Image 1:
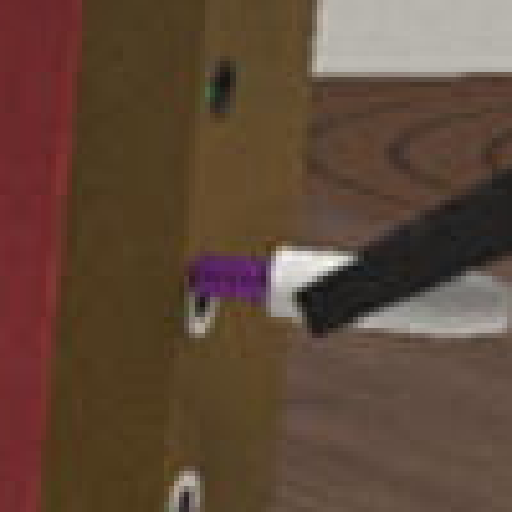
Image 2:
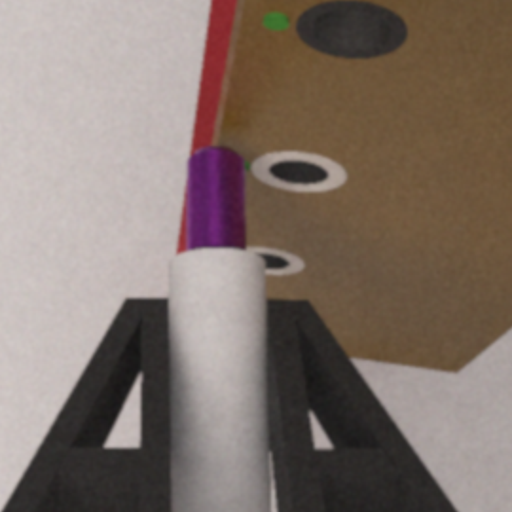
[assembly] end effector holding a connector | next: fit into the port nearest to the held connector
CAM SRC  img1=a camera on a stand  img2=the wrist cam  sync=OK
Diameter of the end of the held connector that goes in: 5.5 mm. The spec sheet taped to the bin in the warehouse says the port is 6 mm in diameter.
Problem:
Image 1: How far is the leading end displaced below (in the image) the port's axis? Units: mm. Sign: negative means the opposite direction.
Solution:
-3.1
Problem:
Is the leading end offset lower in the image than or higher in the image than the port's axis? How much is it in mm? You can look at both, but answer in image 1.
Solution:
Higher, 3.1 mm
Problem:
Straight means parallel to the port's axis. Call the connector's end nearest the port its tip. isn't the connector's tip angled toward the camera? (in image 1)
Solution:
yes
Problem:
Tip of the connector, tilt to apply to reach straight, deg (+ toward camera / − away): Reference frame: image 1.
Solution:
-7.5°
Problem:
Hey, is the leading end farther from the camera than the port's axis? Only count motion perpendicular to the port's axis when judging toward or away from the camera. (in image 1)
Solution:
No
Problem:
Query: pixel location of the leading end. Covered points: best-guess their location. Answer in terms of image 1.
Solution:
x=193, y=273
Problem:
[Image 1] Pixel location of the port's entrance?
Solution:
x=202, y=299
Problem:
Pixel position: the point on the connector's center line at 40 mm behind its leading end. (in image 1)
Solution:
x=500, y=306
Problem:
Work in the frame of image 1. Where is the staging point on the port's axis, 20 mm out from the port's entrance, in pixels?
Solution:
x=348, y=319
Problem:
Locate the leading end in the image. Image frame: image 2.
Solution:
x=215, y=154
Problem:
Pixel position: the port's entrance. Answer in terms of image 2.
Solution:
x=298, y=172
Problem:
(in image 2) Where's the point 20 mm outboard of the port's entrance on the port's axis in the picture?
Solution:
x=277, y=368
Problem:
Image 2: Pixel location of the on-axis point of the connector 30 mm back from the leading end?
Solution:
x=218, y=475
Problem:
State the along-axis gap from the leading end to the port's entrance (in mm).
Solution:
1.5 mm
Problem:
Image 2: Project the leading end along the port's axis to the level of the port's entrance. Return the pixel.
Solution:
x=217, y=139
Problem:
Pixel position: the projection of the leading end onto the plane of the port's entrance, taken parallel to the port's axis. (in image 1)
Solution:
x=182, y=272
